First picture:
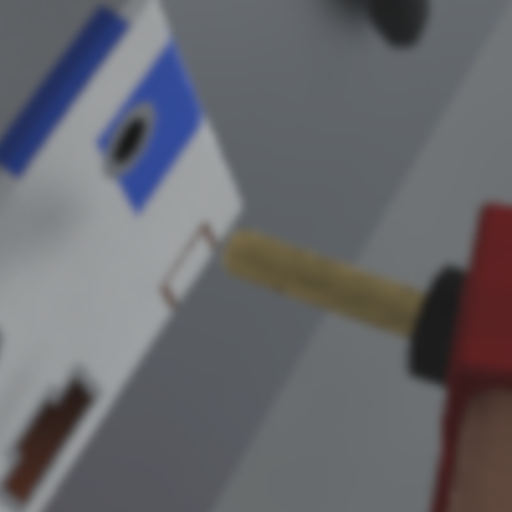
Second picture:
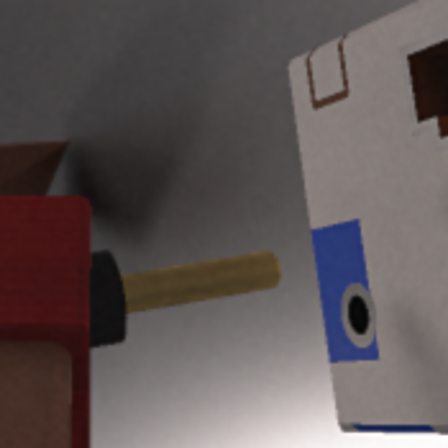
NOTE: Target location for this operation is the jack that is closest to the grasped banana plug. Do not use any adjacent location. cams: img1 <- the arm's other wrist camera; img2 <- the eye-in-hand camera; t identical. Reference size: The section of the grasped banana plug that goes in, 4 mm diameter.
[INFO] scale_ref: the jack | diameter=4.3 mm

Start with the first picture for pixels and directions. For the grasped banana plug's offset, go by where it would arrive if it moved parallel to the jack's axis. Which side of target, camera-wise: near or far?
Far.

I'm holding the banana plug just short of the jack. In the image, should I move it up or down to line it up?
up

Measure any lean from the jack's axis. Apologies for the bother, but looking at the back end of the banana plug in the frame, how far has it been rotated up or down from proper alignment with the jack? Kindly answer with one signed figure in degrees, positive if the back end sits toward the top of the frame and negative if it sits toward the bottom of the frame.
+9°

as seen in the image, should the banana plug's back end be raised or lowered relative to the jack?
it should be lowered.

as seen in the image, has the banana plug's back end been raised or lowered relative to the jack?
it's been raised.
